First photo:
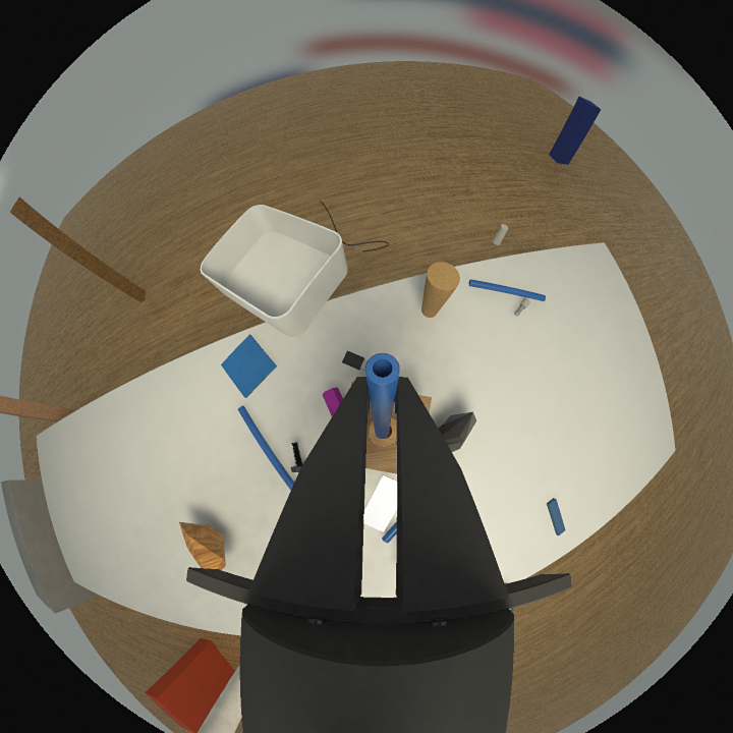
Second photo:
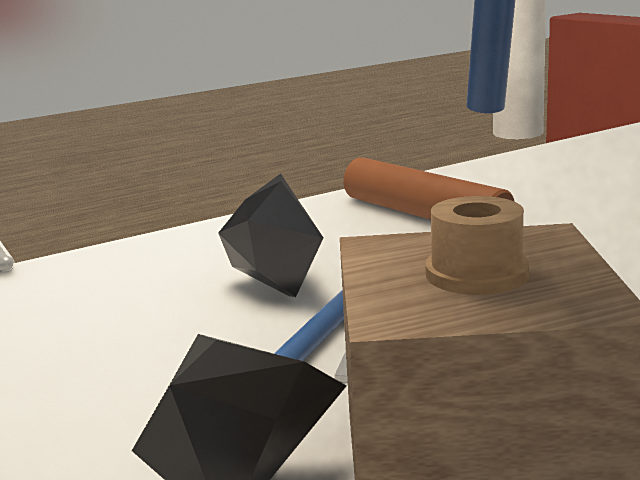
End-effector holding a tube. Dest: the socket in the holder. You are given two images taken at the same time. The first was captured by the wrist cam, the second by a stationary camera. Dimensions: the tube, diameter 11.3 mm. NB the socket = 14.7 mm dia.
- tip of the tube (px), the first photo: [381, 432]
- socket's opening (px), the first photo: [384, 430]
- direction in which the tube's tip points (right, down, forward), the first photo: [0.02, 0.40, 0.91]
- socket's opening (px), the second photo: [476, 209]
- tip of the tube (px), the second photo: [485, 106]
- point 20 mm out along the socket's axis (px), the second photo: [477, 147]
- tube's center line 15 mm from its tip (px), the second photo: [489, 57]
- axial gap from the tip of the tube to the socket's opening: 32.3 mm
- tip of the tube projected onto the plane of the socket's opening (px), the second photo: [484, 208]
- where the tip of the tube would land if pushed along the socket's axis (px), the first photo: [381, 430]

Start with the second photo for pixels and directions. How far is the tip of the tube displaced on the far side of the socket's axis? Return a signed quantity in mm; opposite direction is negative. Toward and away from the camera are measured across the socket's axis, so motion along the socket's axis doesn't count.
0.9

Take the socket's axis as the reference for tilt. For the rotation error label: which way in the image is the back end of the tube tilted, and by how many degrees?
Right, 4°

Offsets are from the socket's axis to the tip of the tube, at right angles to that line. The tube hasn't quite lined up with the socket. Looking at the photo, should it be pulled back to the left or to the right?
It should be pulled back to the left.

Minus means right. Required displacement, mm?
2.5 mm

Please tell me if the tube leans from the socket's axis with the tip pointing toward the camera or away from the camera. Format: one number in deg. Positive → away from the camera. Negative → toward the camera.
10
